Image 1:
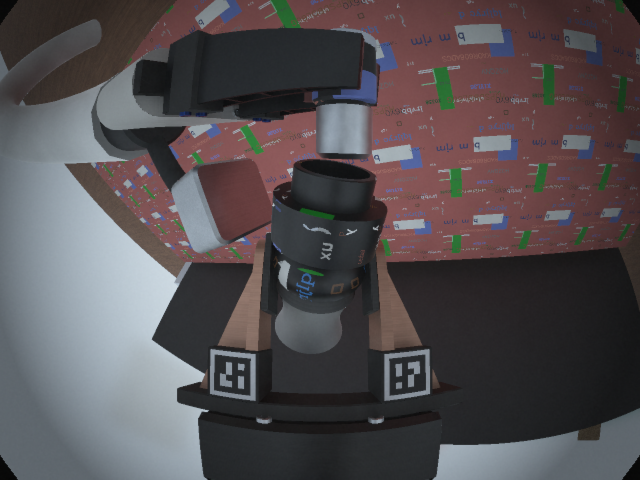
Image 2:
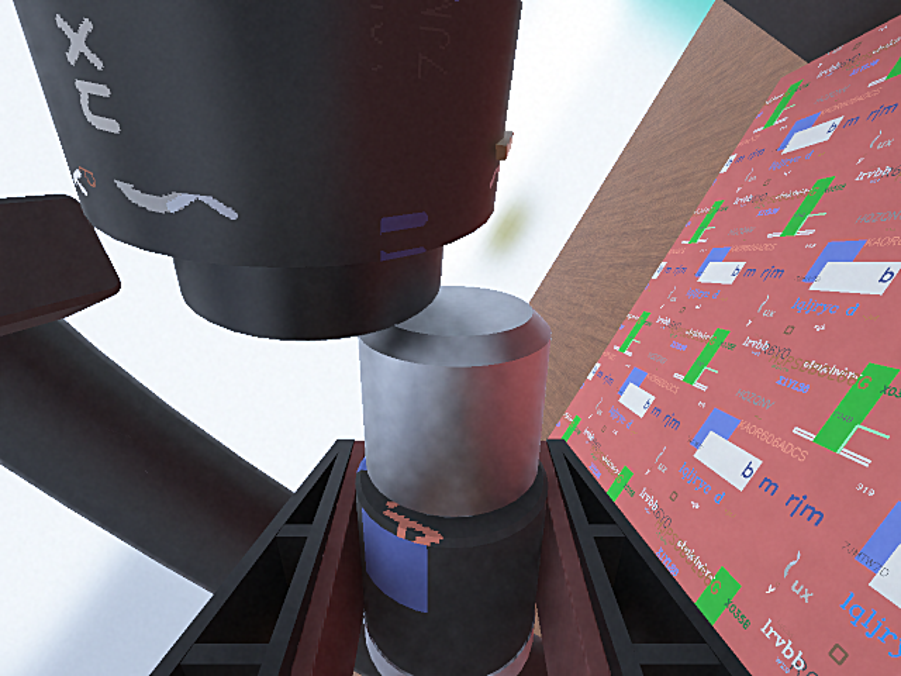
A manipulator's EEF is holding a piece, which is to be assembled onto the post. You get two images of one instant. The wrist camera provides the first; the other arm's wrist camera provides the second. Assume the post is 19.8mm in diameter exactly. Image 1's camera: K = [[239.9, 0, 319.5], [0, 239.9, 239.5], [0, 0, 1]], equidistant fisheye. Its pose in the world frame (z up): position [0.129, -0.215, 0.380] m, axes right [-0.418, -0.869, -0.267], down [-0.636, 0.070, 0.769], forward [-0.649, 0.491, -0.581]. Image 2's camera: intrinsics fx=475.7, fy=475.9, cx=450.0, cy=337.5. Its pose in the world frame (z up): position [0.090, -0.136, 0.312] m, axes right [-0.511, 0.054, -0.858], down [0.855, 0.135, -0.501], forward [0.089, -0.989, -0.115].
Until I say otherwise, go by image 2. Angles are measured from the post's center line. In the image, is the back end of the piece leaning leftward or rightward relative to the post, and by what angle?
Rightward, 3°
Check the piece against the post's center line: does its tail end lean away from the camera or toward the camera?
toward
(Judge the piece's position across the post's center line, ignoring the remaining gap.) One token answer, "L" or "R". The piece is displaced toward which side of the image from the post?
L
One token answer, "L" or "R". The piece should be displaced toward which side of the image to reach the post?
R
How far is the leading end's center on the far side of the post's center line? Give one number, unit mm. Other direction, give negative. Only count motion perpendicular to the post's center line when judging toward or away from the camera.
3.9
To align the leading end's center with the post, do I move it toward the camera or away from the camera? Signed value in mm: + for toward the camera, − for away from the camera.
3.9
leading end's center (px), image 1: (335, 168)
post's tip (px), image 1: (343, 158)
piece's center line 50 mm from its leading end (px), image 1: (314, 293)
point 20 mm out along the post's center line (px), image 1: (342, 212)
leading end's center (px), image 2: (318, 275)
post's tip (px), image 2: (454, 307)
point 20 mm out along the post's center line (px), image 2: (458, 86)
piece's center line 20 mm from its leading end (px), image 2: (303, 51)
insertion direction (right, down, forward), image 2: [-0.01, 0.93, 0.38]
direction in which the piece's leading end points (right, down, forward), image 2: [-0.09, 0.84, 0.54]
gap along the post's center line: 2.6 mm
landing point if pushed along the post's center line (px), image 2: (321, 299)
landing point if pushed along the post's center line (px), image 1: (335, 160)
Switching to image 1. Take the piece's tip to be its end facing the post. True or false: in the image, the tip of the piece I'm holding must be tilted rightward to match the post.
False
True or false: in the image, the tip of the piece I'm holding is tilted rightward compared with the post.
True
